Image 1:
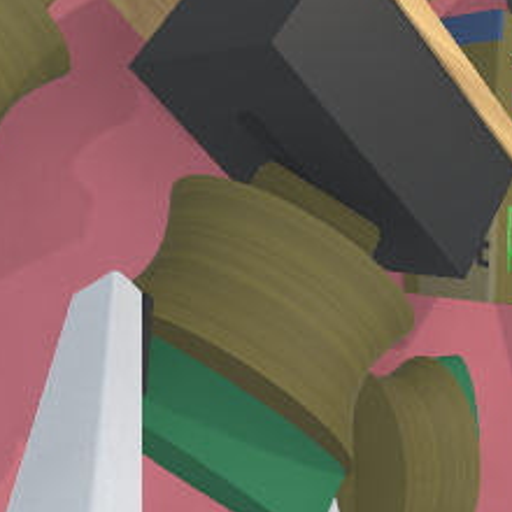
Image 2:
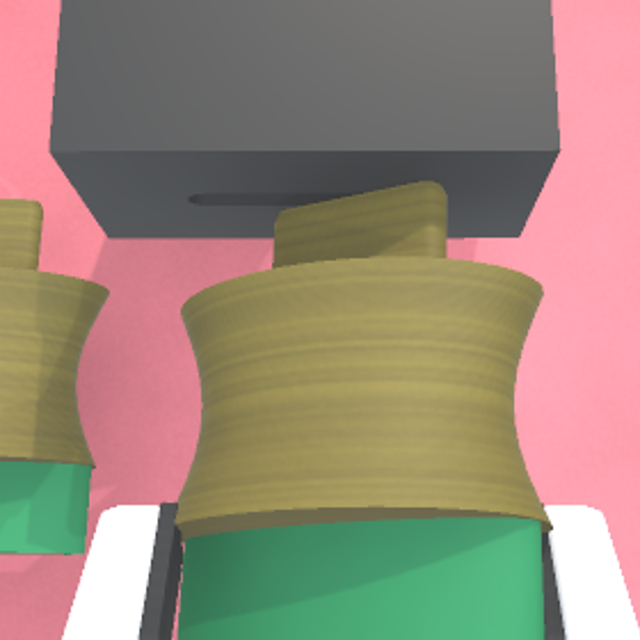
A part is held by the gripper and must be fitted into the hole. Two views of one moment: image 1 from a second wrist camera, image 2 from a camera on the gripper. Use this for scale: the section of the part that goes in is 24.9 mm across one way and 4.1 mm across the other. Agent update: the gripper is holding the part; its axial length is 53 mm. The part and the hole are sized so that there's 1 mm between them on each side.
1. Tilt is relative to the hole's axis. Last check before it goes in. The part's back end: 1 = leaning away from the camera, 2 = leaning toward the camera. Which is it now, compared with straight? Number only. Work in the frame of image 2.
2
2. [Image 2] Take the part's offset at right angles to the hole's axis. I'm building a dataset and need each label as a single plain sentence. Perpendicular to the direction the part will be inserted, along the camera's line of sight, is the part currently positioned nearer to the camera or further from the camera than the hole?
It is positioned nearer to the camera.
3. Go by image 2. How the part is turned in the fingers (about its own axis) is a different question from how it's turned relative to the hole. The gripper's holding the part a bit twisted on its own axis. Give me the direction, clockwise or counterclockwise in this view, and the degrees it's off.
Counterclockwise, 32°
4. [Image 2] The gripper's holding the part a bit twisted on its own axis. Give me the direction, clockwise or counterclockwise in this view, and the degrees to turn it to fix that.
Clockwise, 32°
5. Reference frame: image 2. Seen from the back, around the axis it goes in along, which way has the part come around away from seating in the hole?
Counterclockwise
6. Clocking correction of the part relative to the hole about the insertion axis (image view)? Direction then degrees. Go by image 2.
CW 32 deg
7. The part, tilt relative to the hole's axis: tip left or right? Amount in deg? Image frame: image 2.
right, 2 degrees
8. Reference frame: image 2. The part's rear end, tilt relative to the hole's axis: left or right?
left
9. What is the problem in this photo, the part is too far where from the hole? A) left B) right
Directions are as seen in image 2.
B
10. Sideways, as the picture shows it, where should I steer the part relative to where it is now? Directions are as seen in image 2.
Further left
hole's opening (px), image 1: (283, 160)
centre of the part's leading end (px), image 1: (321, 198)
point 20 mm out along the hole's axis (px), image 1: (227, 248)
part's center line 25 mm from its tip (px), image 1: (260, 311)
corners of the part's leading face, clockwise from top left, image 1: (270, 159), (380, 228), (372, 236), (264, 168)
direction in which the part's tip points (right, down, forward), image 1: [0.47, -0.68, 0.56]
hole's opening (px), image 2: (290, 199)
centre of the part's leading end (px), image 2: (358, 201)
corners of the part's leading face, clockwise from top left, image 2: (275, 211), (430, 179), (445, 190), (291, 221)
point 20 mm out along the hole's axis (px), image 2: (288, 353)
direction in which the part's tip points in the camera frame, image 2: [0.02, -0.90, 0.44]
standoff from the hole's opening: 1.3 mm
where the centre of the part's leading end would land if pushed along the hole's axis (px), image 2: (358, 191)
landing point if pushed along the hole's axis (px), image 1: (325, 192)
